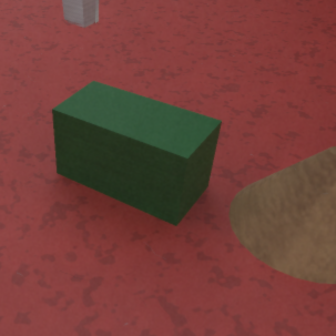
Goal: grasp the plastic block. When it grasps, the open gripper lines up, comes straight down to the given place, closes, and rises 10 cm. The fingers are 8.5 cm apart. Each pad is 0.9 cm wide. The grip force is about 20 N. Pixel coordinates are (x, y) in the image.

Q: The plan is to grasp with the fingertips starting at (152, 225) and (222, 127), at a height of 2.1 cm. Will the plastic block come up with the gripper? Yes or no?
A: Yes
